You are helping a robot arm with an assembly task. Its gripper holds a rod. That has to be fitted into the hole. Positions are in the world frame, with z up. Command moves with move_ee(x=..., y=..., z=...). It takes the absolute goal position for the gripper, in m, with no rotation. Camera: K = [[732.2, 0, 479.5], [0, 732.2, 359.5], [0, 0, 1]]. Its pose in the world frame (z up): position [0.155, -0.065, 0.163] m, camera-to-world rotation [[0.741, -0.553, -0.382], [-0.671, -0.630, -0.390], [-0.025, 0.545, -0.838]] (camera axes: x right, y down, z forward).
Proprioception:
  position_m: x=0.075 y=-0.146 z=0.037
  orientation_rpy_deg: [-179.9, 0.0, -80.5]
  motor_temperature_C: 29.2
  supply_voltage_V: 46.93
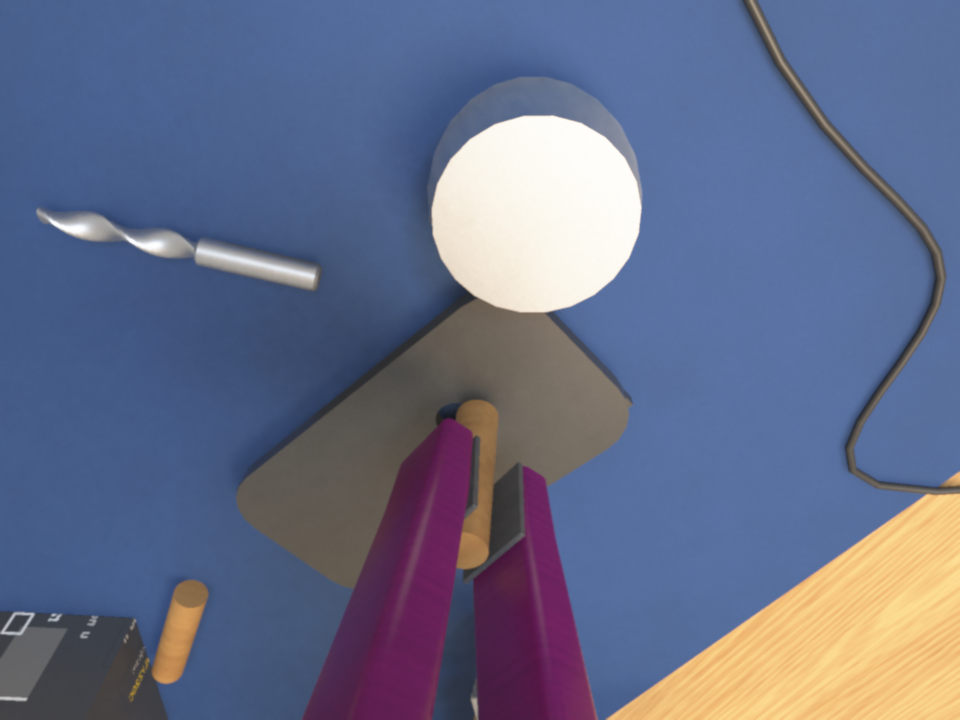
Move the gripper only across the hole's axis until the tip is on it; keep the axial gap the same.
move_ee(x=0.068, y=-0.146, z=0.037)
